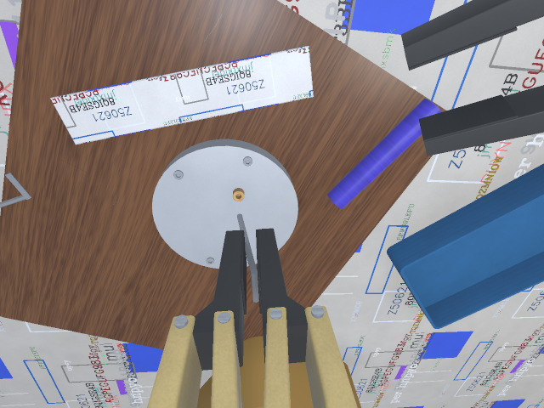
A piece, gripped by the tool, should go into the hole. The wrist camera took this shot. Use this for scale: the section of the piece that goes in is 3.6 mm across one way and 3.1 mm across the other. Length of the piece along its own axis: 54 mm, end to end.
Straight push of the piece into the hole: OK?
No. Tilt the piece's rear end 8° left, pivoting on its tip. Turn it 8° counterclockwise, as seen from its rear end. Move the piece 0.6 mm left and 2.7 mm toward the camera. Then push it straight in.
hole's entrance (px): [238, 196]
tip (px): [239, 215]
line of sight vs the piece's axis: 34°
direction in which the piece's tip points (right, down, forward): [-0.23, -0.51, 0.83]
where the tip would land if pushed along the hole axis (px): [239, 200]
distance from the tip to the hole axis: 2.8 mm
